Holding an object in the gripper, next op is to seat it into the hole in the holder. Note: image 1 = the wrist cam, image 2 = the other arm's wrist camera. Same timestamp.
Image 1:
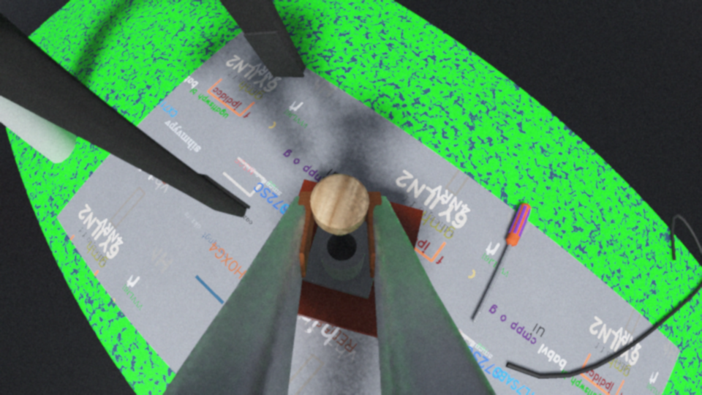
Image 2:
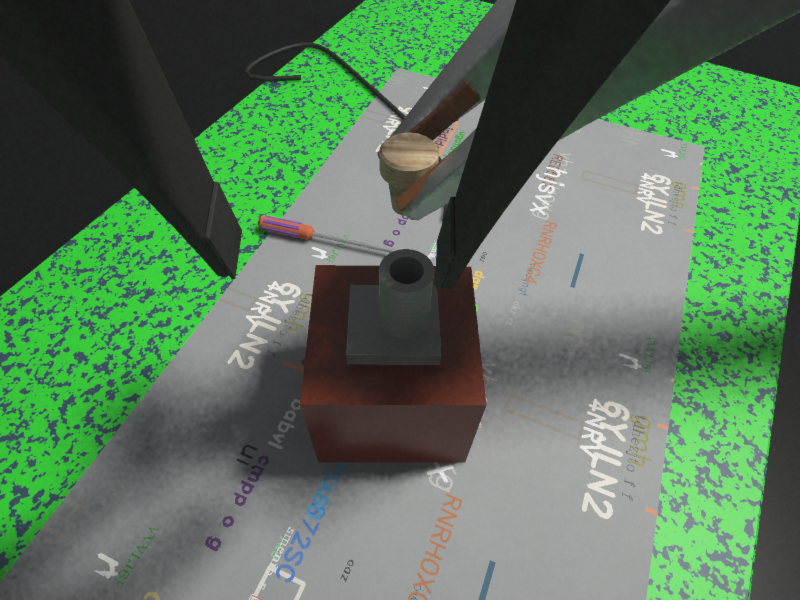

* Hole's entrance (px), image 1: x=341, y=246
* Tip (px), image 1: x=339, y=221
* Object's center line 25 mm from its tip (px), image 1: x=339, y=200
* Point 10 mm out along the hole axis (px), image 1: x=341, y=241
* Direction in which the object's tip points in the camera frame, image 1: [-0.03, 0.36, 0.93]
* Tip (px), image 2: x=407, y=205
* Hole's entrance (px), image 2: x=406, y=270
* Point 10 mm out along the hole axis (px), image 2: x=407, y=255
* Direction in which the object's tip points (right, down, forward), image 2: [-0.01, 0.60, 0.80]
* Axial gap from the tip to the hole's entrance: 39.9 mm
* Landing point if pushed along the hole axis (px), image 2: x=404, y=270
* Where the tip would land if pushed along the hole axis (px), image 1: x=341, y=244
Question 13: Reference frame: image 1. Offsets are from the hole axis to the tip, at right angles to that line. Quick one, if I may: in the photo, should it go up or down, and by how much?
Down, 0.9 mm
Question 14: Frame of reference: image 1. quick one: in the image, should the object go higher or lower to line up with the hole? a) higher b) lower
b
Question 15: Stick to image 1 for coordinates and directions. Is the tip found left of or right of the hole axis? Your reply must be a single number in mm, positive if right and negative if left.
0.0
